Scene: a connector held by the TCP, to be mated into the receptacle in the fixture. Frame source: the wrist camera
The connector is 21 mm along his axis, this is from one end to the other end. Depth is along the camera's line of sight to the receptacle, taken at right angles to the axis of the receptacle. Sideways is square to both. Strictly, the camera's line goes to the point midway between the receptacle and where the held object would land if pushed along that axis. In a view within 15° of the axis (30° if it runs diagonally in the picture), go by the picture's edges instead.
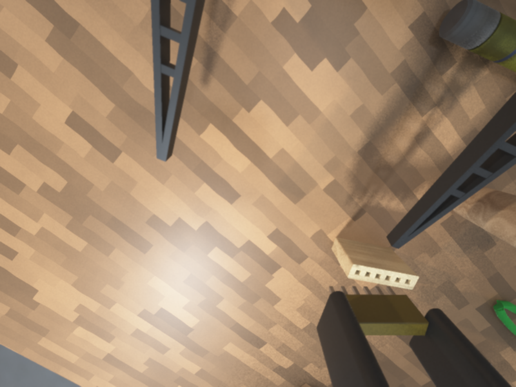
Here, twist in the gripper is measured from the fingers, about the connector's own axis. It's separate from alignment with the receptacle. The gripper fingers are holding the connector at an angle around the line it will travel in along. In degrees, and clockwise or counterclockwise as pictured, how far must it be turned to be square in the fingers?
12 degrees, clockwise

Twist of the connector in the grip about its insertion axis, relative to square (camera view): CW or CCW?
CCW

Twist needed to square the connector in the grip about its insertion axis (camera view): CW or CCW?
CW

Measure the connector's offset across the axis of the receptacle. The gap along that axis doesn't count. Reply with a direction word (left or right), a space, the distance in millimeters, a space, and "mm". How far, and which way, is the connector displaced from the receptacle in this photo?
left 11.5 mm

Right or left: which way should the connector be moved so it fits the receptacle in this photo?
right

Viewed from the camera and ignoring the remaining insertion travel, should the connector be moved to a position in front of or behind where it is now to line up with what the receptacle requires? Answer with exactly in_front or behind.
behind

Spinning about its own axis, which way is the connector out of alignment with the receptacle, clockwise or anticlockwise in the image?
It's out anticlockwise.
